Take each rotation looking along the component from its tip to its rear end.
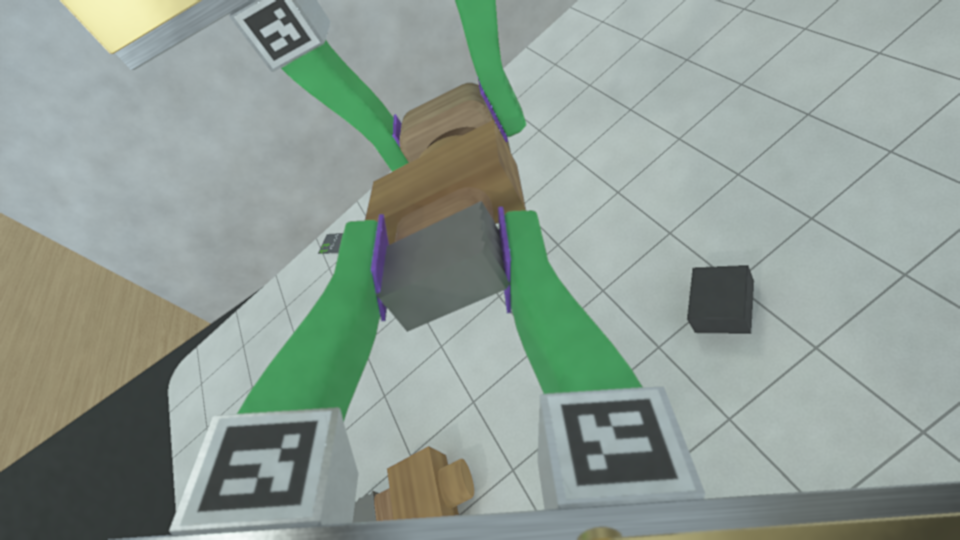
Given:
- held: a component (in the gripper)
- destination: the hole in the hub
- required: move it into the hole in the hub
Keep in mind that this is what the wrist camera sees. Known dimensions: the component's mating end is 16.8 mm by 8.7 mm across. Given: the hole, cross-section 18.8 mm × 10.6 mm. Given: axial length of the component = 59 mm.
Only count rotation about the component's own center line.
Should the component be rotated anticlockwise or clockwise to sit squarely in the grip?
anticlockwise
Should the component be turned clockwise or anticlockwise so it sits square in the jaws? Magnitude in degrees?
25° anticlockwise
